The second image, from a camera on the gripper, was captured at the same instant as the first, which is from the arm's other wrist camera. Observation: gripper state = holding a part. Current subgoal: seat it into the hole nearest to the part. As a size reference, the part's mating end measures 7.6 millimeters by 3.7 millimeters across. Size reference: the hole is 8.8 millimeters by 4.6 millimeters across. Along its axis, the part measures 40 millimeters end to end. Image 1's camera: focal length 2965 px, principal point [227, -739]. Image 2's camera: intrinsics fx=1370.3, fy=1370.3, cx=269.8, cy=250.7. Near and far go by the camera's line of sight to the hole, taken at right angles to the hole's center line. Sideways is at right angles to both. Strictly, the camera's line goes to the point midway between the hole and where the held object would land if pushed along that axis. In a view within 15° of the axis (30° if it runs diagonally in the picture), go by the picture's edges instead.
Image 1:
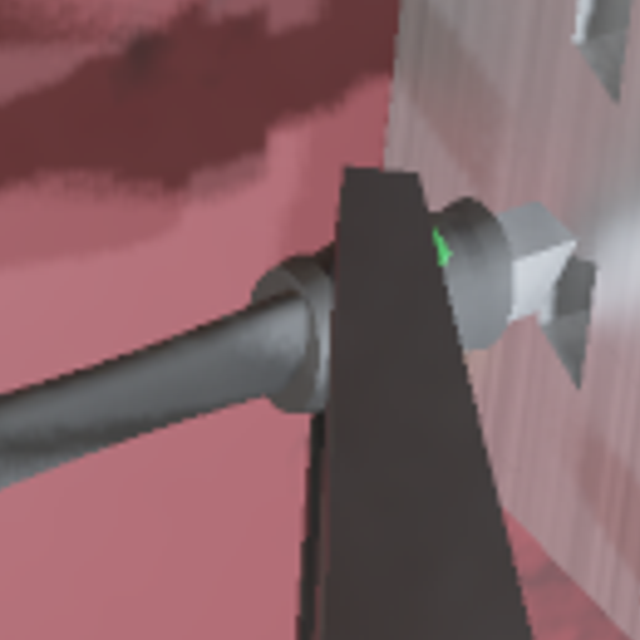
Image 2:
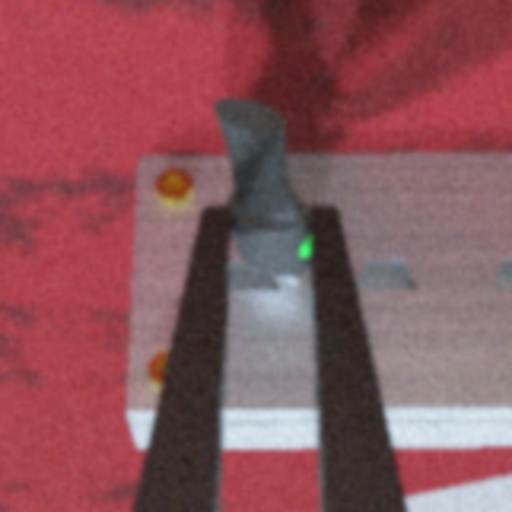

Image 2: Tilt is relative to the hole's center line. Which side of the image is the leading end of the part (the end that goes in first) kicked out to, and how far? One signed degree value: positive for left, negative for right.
-3.6°
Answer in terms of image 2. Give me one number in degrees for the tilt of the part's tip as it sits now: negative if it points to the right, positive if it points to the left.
-3.6°
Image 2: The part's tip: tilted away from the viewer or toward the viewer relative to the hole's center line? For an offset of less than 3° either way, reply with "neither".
neither
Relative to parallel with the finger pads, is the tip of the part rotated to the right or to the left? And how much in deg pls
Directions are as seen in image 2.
Right, 4.9°
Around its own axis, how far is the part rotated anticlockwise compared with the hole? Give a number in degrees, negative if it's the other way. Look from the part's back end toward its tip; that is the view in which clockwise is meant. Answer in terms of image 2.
-24.3
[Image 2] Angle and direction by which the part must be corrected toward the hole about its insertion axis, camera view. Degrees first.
24.3° counterclockwise
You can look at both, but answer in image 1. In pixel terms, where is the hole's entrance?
[565, 307]
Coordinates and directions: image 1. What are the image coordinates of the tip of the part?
[544, 247]
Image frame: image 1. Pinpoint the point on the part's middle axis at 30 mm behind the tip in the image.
[95, 408]
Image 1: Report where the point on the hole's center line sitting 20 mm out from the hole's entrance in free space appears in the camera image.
[280, 394]
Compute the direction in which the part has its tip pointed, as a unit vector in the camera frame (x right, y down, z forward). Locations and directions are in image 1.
[0.86, -0.12, 0.50]
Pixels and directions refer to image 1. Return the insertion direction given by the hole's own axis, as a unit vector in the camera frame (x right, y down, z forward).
[0.86, -0.06, 0.51]
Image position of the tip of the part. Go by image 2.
[278, 266]
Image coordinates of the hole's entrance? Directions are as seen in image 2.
[249, 276]
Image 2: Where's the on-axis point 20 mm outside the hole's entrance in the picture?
[243, 209]
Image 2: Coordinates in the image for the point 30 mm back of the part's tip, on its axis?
[257, 158]
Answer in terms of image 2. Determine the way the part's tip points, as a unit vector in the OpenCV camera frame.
[0.09, 0.43, 0.90]
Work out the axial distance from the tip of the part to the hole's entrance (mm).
1.6 mm
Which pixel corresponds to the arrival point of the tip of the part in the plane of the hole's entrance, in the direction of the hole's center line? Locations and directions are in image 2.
[278, 271]
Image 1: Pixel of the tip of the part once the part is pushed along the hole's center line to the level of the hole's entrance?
[566, 241]
